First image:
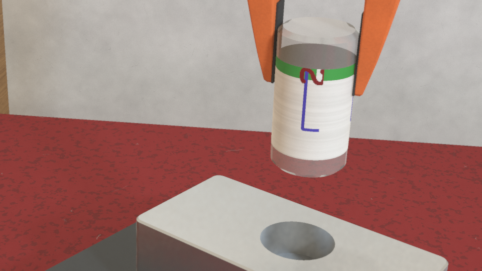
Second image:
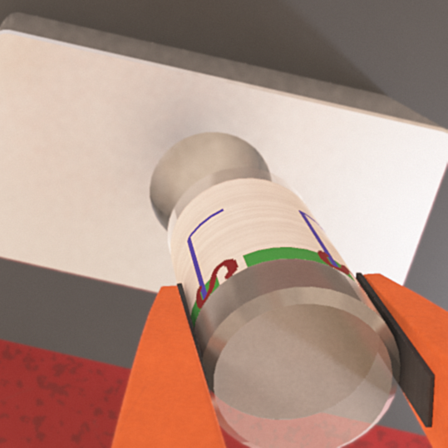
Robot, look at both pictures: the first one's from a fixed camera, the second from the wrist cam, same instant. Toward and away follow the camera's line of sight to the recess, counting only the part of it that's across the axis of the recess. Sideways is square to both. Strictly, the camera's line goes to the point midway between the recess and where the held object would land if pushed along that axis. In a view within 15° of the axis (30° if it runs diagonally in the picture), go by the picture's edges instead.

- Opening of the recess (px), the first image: (297, 239)
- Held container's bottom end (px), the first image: (307, 161)
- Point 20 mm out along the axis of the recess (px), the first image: (301, 201)
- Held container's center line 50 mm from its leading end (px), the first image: (316, 53)
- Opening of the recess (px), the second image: (210, 190)
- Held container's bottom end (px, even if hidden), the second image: (237, 230)
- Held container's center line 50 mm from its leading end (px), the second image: (286, 344)
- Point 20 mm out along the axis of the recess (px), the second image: (222, 214)
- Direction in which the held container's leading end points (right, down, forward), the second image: [0.06, -0.30, 0.95]
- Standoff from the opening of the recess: 38.5 mm
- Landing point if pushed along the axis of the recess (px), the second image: (211, 181)
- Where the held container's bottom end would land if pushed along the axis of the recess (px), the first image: (299, 237)
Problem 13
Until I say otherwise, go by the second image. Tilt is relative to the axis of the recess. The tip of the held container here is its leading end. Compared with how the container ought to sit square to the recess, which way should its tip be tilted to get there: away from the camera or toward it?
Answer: Away from the camera
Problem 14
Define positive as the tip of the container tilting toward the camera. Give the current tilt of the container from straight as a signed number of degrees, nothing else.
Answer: 3
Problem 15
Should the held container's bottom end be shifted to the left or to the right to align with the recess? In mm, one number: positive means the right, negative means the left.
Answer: -1.5
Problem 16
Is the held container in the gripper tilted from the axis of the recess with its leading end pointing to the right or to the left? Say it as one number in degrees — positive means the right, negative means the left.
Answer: +2
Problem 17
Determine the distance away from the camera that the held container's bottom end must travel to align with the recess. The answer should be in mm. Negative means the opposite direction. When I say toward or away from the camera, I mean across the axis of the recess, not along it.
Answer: +2.5
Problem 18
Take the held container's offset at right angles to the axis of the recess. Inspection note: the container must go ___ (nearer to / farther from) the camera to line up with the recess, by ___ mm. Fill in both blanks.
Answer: Farther from, 2.5 mm
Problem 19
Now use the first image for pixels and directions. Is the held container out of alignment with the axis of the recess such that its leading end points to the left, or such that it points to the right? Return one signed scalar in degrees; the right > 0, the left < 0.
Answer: +1
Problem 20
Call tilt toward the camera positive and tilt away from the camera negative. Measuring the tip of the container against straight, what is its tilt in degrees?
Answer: -3°
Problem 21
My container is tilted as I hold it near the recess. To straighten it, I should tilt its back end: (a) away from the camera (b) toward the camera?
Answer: a
